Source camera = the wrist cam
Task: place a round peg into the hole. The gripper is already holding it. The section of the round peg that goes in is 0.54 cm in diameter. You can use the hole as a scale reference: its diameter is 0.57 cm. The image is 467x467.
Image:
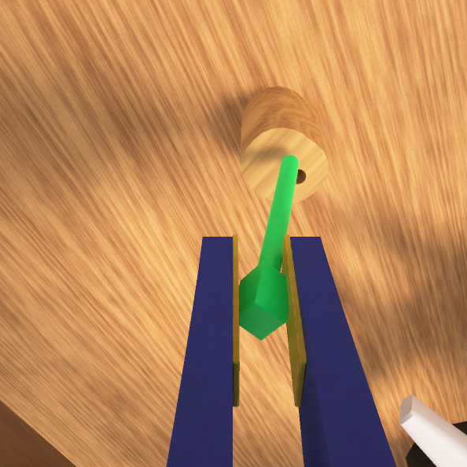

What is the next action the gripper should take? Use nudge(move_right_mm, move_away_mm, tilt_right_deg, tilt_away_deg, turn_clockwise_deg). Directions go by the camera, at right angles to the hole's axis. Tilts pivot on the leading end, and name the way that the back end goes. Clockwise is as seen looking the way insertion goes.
nudge(1.5, 9.1, 9, 3, 0)
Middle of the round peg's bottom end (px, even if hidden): (290, 162)
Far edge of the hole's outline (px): (298, 184)
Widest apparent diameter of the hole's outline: 18 px
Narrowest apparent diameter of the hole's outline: 15 px
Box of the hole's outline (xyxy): [288, 169, 306, 184]
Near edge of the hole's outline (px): (296, 169)
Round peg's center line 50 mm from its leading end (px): (270, 262)
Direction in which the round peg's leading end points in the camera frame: [0.18, -0.60, 0.78]
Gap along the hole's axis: 6.1 mm
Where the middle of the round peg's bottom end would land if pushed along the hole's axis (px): (289, 152)
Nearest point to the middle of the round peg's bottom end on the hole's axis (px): (298, 186)
